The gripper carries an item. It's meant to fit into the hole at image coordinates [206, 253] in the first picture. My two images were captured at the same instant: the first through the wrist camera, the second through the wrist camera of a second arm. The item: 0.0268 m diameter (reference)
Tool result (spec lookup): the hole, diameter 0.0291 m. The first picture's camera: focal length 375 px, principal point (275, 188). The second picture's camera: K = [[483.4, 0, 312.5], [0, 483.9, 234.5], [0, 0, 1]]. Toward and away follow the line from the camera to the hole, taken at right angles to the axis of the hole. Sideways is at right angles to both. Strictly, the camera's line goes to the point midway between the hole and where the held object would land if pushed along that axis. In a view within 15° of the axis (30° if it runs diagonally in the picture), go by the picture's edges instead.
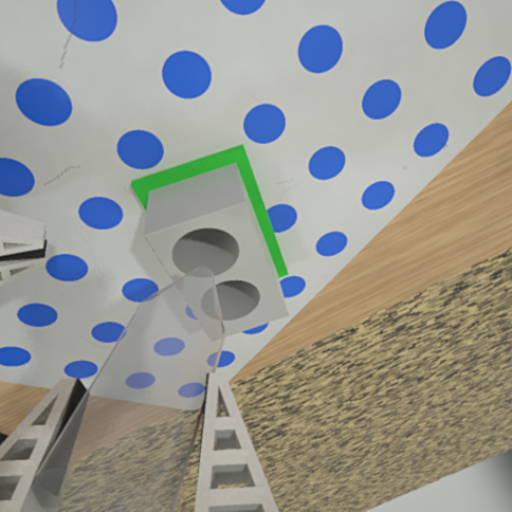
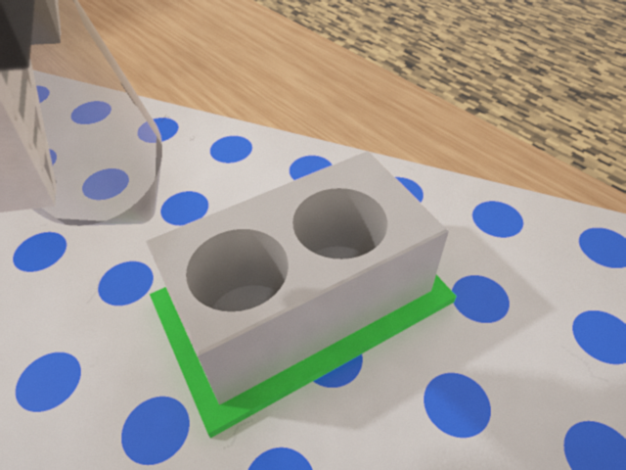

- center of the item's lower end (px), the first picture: (203, 274)
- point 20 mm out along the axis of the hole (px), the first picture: (208, 288)
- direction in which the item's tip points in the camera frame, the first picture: [0.12, -0.45, 0.89]
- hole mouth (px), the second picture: (237, 267)
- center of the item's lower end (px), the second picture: (141, 210)
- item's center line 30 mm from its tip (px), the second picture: (74, 141)
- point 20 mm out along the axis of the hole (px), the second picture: (226, 220)
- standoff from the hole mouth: 29.6 mm
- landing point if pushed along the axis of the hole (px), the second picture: (172, 283)
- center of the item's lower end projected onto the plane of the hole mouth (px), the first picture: (200, 221)
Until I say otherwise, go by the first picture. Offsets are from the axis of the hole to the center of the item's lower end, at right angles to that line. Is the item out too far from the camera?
No
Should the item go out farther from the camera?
Yes
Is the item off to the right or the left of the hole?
It's off to the left.
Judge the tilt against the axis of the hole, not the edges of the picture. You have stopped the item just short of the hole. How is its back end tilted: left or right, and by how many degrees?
Left, 19°
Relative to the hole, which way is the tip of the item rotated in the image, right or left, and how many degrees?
Right, 19 degrees
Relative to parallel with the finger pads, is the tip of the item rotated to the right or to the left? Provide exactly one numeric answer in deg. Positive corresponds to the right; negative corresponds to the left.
10
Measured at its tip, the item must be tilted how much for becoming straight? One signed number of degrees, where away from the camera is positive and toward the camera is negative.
-6°
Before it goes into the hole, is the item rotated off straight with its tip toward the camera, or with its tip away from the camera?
It's rotated with its tip away from the camera.
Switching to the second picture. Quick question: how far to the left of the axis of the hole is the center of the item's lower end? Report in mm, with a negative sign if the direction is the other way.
18.3
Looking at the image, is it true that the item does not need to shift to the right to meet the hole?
No
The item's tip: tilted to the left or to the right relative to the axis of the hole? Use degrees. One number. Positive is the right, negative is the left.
9
